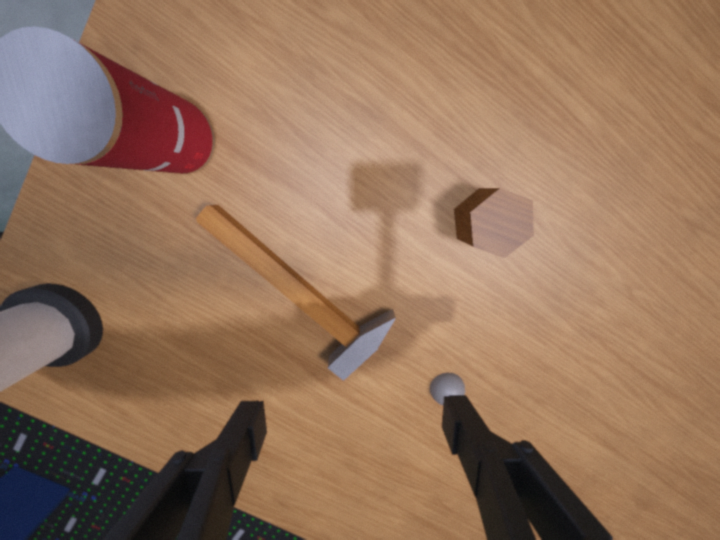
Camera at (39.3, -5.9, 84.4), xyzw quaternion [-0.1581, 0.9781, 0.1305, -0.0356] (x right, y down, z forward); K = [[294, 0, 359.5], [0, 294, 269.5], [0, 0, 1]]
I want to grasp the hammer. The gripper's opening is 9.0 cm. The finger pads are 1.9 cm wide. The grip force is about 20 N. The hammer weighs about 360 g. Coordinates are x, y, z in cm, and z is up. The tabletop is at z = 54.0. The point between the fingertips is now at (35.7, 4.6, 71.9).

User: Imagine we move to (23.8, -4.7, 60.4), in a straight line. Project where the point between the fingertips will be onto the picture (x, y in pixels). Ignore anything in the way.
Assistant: (520, 261)

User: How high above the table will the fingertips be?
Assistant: 6.4 cm

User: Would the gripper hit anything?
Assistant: No

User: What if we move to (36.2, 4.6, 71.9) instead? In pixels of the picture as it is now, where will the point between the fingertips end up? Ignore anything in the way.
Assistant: (345, 411)

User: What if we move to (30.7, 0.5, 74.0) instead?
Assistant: (496, 402)

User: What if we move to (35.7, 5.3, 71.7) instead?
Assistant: (350, 421)

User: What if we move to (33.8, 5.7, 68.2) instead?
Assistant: (376, 392)
